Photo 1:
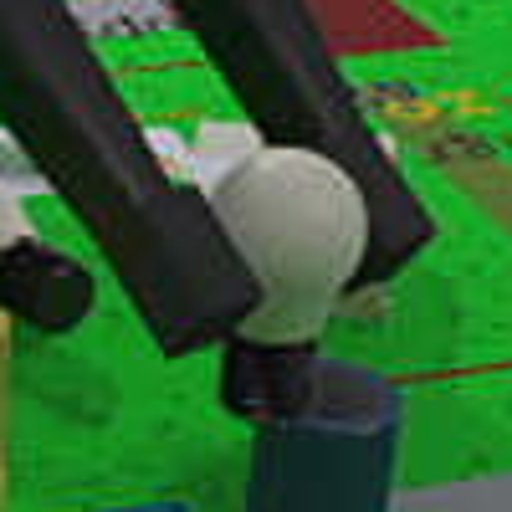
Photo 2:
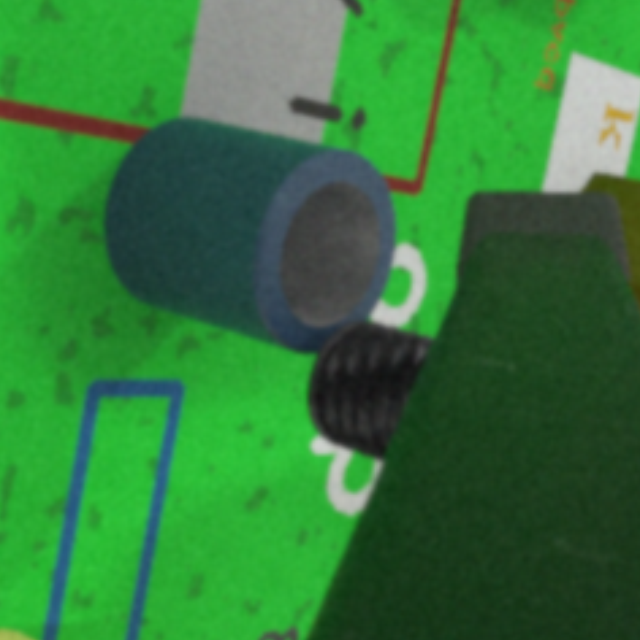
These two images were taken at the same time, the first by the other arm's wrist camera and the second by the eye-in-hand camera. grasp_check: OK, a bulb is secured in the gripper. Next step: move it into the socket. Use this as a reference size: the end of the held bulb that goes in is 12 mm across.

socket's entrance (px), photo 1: (330, 393)
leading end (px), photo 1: (262, 403)
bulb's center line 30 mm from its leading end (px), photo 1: (288, 188)
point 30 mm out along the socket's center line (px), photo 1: (356, 186)
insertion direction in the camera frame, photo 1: [0.02, 0.87, 0.50]
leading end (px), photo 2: (349, 381)
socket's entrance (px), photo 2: (332, 254)
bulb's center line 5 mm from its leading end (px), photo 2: (391, 394)
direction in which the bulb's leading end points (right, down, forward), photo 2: [-0.80, -0.22, 0.56]
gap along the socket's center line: 2 mm
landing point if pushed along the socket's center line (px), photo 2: (331, 375)
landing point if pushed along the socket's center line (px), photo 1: (261, 417)

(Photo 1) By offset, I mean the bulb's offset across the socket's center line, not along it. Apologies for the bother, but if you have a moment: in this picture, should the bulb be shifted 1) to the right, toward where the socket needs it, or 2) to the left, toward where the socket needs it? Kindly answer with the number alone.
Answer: 1

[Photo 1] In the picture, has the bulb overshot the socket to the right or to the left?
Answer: It has overshot to the left.

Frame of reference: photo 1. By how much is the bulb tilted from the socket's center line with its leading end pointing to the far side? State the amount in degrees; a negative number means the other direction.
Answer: -2

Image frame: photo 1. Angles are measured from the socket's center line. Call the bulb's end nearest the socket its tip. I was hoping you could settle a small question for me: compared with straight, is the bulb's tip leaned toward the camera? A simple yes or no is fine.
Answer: Yes

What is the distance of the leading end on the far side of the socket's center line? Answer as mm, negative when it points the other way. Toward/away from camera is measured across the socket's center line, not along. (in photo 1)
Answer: -8

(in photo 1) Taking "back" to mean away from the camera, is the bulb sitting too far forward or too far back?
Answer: too far forward

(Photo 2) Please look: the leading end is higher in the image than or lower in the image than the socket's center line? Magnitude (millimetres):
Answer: lower, 10 mm

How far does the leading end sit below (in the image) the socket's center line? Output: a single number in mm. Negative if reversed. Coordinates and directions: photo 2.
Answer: 10
